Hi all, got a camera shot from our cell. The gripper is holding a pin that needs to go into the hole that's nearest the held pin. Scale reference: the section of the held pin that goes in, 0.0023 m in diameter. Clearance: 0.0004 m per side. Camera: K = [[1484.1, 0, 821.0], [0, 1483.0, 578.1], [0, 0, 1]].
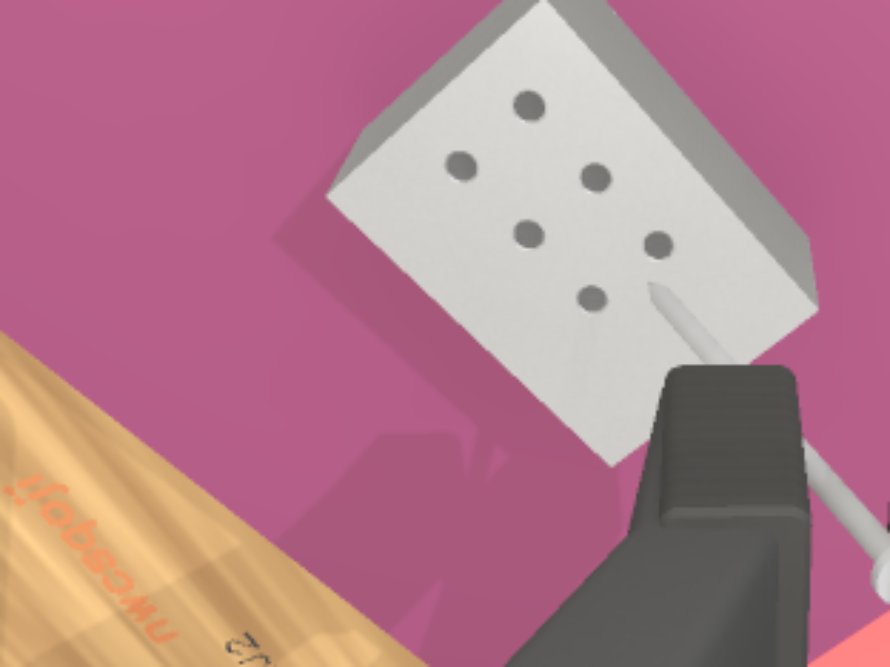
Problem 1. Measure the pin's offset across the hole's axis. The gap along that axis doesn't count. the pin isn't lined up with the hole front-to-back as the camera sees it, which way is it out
forward, toward the camera
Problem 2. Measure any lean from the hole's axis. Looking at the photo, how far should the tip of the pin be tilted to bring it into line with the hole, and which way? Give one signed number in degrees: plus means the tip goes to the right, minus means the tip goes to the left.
22°
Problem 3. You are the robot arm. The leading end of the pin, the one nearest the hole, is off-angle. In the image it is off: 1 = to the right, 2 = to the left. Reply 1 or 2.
2
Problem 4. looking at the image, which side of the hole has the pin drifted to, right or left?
left
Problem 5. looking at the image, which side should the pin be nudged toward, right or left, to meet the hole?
right
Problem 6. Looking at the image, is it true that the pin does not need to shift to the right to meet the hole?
No
